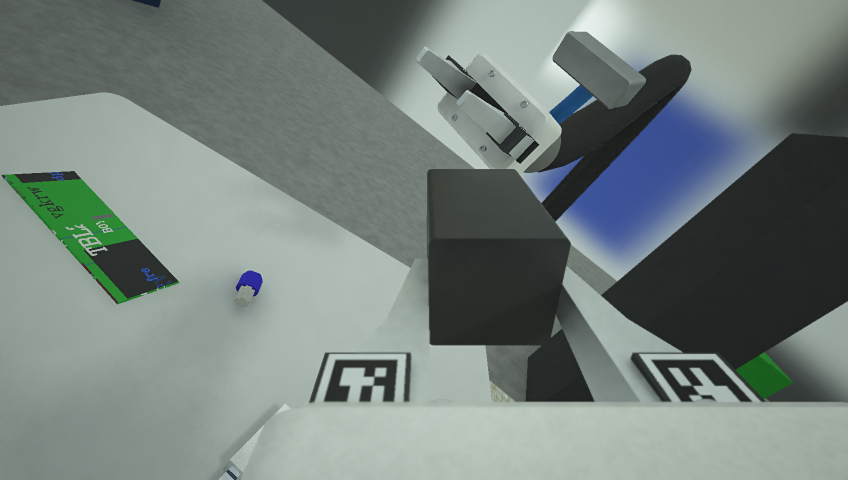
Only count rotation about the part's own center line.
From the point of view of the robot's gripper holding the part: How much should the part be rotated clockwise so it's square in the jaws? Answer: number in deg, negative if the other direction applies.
0
